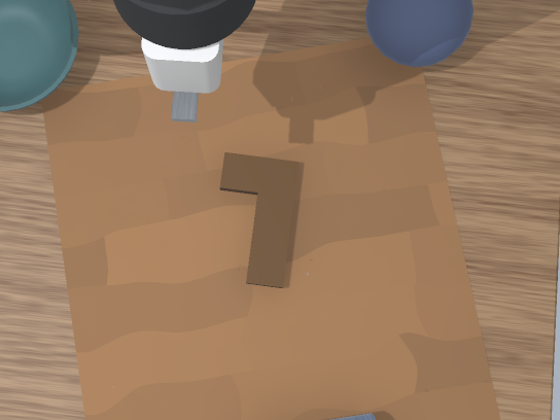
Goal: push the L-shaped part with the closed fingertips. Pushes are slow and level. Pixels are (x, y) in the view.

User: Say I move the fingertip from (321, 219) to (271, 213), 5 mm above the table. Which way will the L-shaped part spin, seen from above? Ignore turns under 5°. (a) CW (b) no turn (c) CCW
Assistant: b
